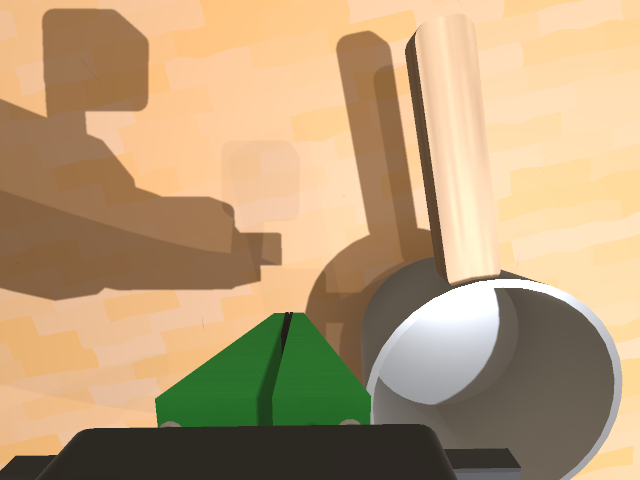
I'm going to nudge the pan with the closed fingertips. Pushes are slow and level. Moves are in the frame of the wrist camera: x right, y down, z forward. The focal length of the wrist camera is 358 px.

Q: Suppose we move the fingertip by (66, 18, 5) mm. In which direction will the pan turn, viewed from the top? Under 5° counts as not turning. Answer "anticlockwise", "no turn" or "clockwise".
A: no turn

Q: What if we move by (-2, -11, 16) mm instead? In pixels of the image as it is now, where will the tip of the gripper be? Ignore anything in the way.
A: (288, 293)

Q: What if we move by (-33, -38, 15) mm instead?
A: (222, 237)

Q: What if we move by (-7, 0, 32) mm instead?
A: (281, 311)

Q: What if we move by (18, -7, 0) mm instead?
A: (333, 309)
